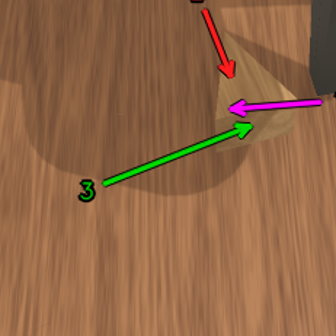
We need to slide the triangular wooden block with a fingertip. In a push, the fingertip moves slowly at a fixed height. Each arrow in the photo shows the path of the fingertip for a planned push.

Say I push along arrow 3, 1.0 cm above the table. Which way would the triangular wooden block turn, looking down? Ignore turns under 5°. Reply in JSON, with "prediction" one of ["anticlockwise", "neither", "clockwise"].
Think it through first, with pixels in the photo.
The push goes from (105, 183) to (249, 126).
In the photo, it goes mostly right.
The center of mass is at (245, 99).
The push's line passes below the center of mass.
Pushing right, below the center of mass, turns it counterclockwise.
Answer: {"prediction": "anticlockwise"}
